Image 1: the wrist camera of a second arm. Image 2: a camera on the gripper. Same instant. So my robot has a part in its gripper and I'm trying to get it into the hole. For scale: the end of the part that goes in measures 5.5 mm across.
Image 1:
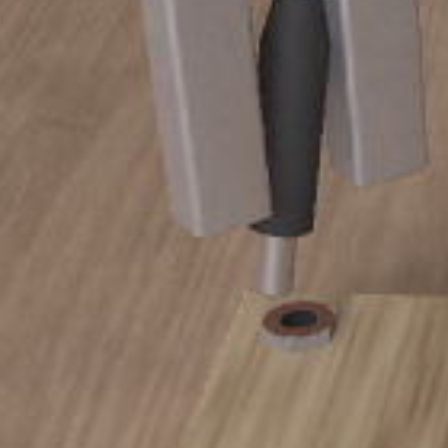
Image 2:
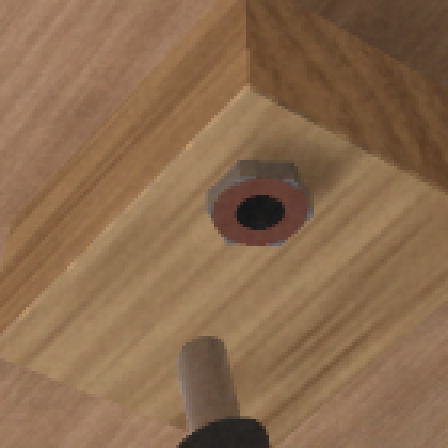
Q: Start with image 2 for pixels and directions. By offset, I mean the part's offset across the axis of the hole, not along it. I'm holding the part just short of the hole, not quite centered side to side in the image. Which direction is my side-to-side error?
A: Leftward.
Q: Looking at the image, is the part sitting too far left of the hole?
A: Yes
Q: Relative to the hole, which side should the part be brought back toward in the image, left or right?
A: Right
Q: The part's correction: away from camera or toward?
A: Toward the camera.
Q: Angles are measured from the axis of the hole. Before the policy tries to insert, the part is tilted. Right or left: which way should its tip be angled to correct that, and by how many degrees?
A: Right, 11.3 degrees
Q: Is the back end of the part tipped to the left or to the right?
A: right
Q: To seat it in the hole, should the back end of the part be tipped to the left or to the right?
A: left
